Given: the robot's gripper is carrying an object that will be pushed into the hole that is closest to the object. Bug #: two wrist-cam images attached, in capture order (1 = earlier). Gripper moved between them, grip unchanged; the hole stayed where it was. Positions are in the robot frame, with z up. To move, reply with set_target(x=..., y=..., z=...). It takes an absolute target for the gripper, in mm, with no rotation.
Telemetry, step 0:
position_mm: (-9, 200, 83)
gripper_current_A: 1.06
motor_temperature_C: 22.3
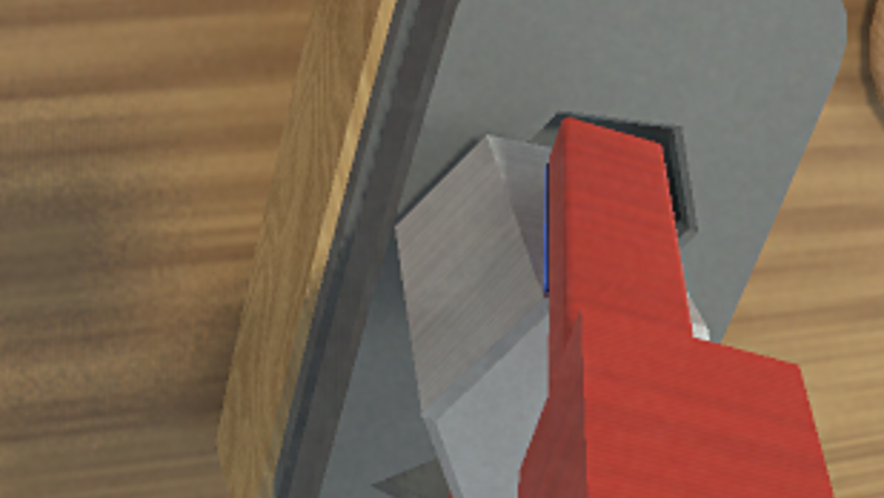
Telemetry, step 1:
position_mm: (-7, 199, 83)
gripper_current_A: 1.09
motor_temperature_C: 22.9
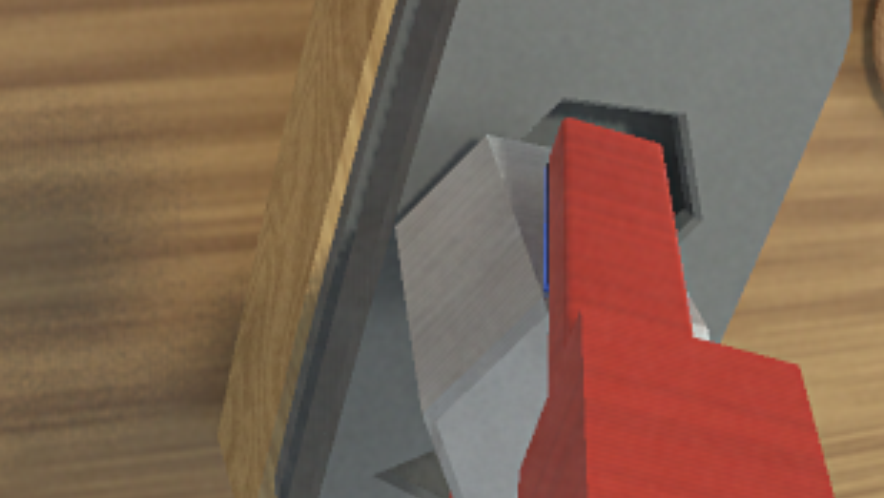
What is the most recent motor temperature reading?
22.9 C
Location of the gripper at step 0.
(-9, 200, 83)
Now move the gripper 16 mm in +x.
set_target(x=9, y=199, z=83)
